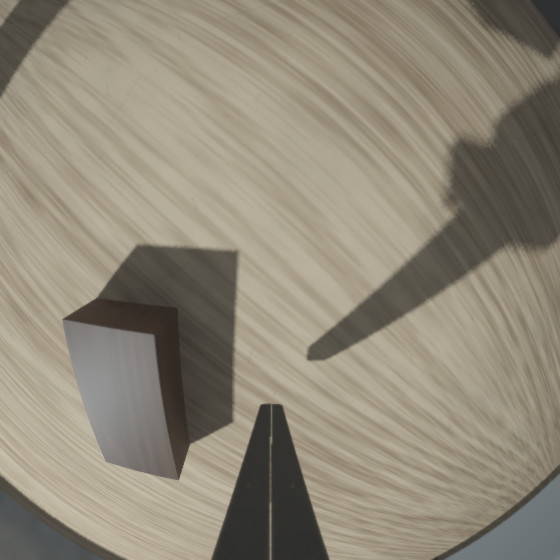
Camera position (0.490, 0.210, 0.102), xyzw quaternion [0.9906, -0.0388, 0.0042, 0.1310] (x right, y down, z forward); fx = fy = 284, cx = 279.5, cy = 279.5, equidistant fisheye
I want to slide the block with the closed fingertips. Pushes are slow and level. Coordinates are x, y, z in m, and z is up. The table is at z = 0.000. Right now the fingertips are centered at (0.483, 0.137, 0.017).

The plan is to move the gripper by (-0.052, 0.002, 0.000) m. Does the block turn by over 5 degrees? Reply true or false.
false
